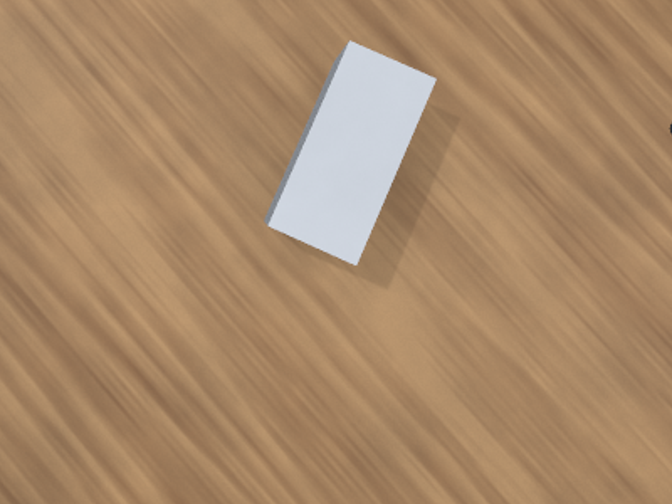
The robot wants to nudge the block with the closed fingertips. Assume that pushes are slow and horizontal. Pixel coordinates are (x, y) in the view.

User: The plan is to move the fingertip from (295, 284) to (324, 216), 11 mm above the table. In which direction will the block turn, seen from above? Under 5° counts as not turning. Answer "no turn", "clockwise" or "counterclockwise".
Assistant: no turn
